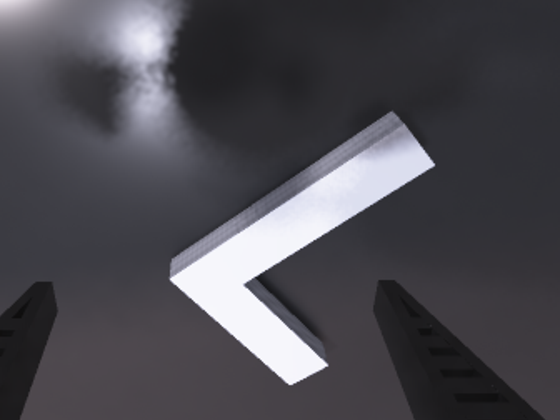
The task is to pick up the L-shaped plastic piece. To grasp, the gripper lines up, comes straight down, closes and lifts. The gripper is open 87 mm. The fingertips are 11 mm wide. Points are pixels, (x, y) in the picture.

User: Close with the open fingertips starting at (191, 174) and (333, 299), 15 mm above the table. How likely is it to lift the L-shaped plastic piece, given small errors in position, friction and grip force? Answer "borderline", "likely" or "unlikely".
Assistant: unlikely
